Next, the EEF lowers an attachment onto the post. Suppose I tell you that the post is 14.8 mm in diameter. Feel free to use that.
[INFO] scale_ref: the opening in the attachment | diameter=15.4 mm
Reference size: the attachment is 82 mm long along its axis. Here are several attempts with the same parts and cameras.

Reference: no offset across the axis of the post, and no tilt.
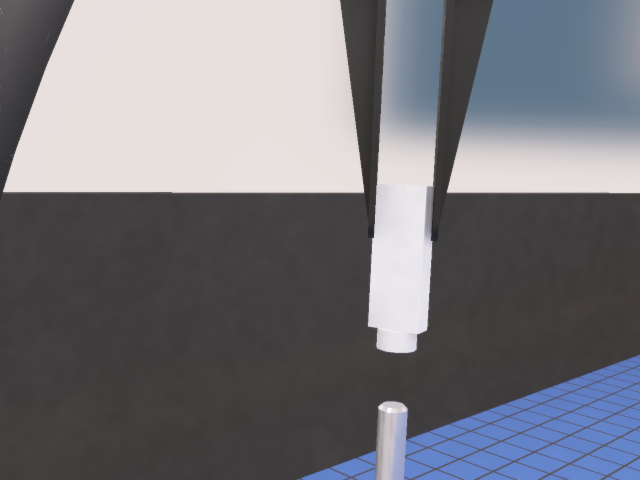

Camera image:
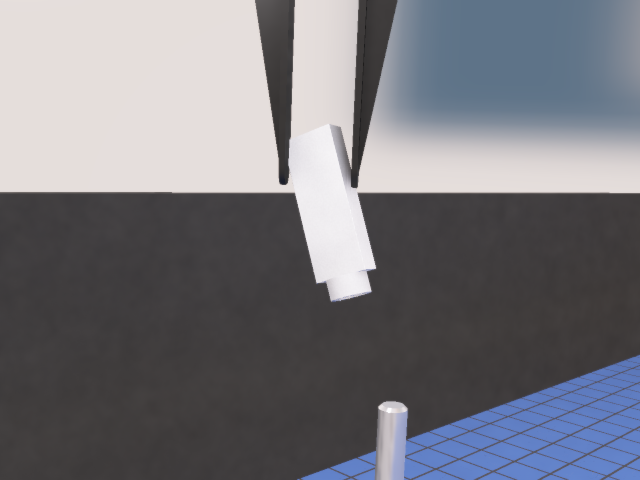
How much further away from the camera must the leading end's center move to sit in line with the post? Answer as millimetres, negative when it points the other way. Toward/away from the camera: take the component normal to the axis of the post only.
17.9
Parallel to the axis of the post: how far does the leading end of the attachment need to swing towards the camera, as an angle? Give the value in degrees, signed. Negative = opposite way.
-13
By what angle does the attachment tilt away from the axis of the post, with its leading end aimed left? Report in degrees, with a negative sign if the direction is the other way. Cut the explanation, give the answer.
-17
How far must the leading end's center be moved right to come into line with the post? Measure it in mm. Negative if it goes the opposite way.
23.2
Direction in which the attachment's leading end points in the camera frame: [0.23, 0.96, -0.14]

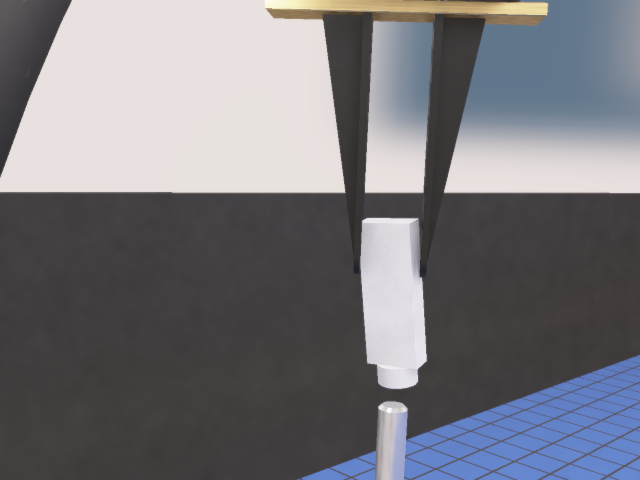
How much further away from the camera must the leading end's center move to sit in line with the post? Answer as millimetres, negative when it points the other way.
2.6
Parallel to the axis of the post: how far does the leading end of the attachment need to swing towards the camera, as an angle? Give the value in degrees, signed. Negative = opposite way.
6
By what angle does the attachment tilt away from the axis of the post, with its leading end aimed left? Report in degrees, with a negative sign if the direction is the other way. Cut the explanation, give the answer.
-6
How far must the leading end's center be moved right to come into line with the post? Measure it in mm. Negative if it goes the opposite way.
-1.8
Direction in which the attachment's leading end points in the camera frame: [0.08, 0.98, 0.20]

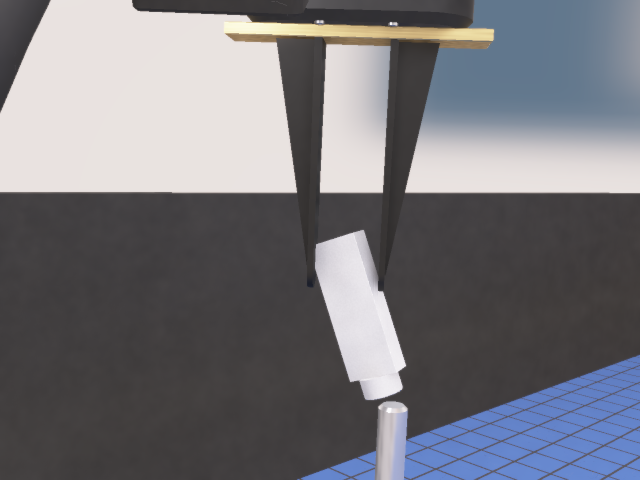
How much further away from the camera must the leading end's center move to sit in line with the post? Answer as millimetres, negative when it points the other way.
1.2
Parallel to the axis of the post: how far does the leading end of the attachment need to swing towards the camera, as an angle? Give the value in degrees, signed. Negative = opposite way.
-5
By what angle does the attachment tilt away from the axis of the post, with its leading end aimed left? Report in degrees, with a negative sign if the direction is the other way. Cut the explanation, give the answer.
-20
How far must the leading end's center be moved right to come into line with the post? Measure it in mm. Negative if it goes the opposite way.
4.9
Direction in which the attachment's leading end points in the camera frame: [0.30, 0.96, -0.01]

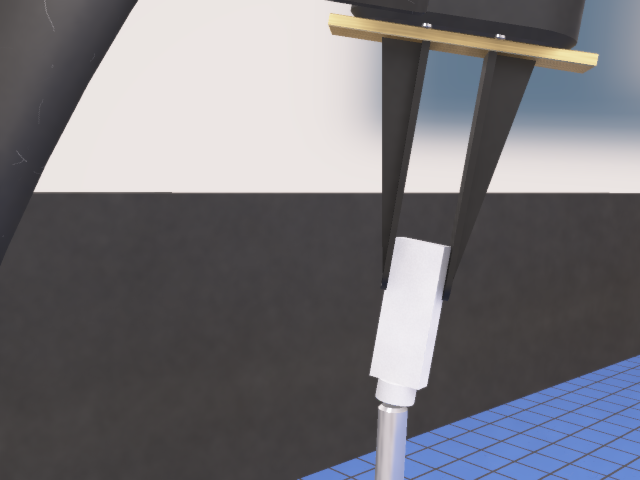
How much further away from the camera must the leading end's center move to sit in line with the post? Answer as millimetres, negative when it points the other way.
-2.3
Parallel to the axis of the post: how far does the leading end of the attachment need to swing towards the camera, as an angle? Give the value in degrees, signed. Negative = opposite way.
-2
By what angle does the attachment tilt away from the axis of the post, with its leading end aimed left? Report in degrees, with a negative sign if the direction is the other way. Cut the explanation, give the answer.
7
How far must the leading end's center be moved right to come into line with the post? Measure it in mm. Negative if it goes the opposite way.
-0.6
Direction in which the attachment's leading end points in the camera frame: [-0.17, 0.98, 0.09]

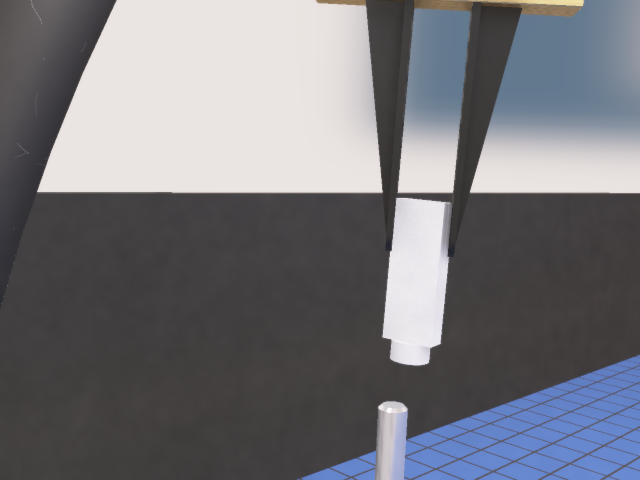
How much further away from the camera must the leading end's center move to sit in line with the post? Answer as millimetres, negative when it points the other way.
-7.5
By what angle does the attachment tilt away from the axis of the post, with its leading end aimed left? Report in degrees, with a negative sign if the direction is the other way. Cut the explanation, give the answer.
2
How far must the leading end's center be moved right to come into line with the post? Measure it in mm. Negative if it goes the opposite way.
-6.9
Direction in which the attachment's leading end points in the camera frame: [-0.08, 0.99, 0.11]

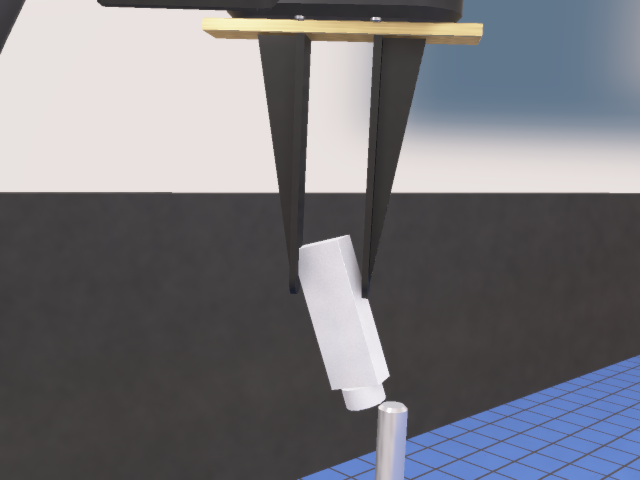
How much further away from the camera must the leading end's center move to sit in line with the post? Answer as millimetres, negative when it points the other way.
12.9
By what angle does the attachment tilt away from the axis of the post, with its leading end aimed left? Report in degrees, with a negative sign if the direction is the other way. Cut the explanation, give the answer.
-19
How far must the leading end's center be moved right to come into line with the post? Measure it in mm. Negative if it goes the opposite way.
13.4
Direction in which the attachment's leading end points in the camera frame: [0.28, 0.96, 0.08]

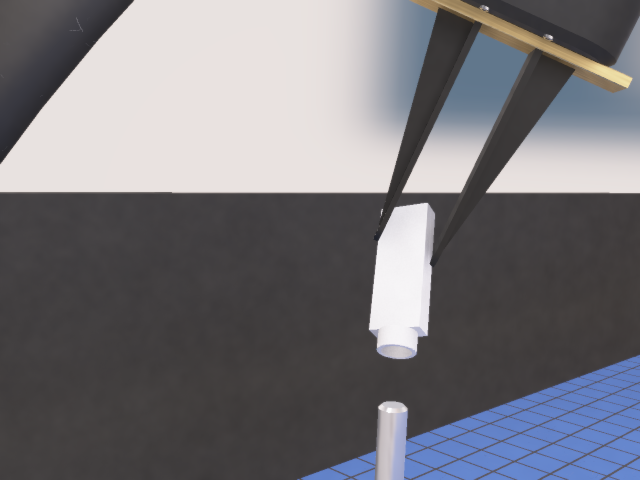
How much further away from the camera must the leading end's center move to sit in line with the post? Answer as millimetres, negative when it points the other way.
2.6
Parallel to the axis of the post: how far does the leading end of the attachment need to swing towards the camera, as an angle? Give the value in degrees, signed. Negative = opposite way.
-35
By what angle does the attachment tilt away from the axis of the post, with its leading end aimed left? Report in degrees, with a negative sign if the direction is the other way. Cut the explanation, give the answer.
1
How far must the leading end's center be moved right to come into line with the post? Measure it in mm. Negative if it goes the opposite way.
-0.2
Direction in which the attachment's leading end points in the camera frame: [-0.13, 0.87, -0.47]
